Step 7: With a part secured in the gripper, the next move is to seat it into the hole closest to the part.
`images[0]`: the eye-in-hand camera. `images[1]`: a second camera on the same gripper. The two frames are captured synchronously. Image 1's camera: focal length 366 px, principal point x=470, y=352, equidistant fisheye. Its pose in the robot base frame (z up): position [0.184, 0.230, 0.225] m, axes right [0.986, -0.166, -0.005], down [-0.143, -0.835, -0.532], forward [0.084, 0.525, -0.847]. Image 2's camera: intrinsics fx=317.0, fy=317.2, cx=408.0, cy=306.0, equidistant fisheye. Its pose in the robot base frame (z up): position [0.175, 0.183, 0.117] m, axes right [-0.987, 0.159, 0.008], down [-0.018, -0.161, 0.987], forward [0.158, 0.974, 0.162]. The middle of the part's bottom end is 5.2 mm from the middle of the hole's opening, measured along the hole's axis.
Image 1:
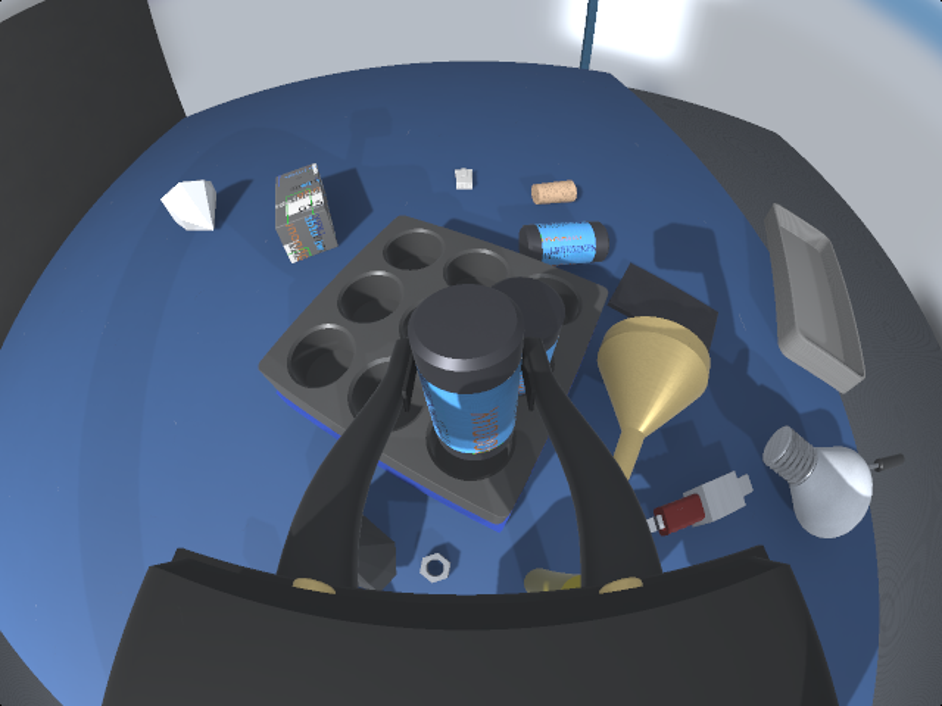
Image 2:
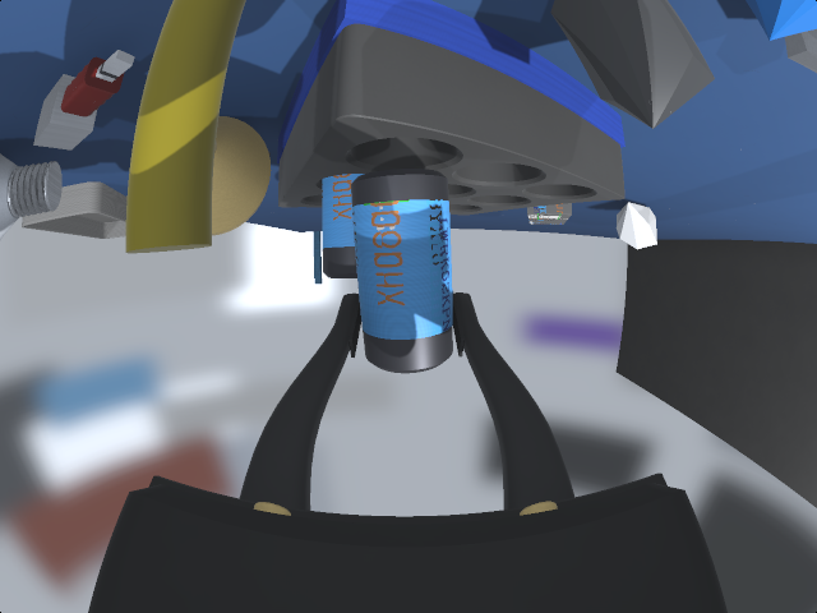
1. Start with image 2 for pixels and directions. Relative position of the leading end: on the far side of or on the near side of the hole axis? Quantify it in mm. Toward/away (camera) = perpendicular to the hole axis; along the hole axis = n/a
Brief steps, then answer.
Image 2: leading end at x=399, y=175, hole at x=404, y=157
Image 1: leading end at x=475, y=426, hole at x=471, y=436
Let g be the gap along the axis, d the offset away from image 2's camera, and s the offset to the right in image 2
s ≈ -1.6 mm
In image 2 it looks 5.7 mm out along the axis: 0.95 g + 0.3 d = 5.7
In image 1 it looks 4.1 mm out along the axis: 0.32 g + 0.95 d + 0.03 s = 4.1
Solving: g = 5.2 mm, d = 2.6 mm
Final answer: 2.6 mm to the far side
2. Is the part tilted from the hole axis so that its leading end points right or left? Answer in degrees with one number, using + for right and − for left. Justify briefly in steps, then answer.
Leading end at x=399, y=175
50 mm back along its center line: x=407, y=328
If it were straight, that would be at x=400, y=333
The difference has a component of 7.3 px right
At about 3.05 px/mm, that's 7.3 / 3.05 = 2.4 mm
Its back end leans asin(2.4 / 50) = 3° that way, so its leading end points left
Final answer: -3
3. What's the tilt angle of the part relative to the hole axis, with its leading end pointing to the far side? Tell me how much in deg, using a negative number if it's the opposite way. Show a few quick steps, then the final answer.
Leading end at x=399, y=175
50 mm back along its center line: x=407, y=328
If it were straight, that would be at x=400, y=333
The difference has a component of 3.8 px to the far side
At about 0.72 px/mm, that's 3.8 / 0.72 = 5.3 mm
Its back end leans asin(5.3 / 50) = 6° that way, so its leading end points to the near side
Final answer: -6
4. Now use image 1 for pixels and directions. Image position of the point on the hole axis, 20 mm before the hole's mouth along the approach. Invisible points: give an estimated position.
x=470, y=418
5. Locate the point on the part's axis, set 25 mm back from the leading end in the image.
x=472, y=392
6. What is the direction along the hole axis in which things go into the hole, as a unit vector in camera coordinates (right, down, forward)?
[0.01, 0.53, 0.85]
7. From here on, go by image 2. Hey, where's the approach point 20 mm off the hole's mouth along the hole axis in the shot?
x=404, y=220
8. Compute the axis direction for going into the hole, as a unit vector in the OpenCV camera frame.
[-0.01, -0.99, -0.16]
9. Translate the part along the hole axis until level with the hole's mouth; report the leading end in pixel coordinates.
x=398, y=160
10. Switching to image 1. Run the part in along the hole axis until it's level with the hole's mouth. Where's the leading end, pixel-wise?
x=475, y=430
